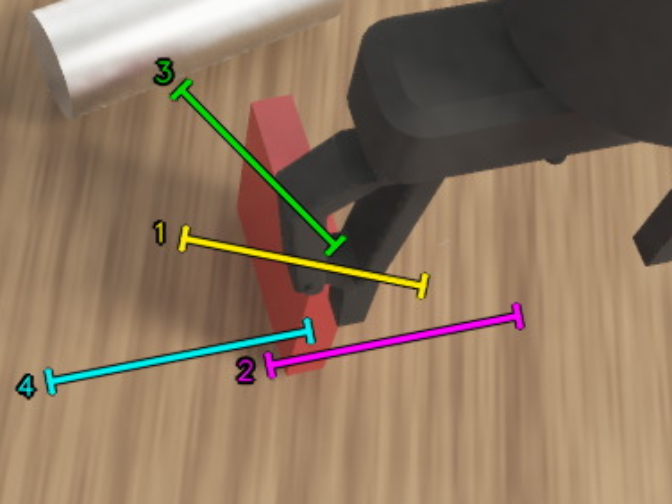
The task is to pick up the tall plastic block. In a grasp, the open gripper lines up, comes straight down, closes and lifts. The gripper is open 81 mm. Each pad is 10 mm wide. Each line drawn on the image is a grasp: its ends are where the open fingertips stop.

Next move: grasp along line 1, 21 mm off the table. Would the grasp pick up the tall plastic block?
Yes
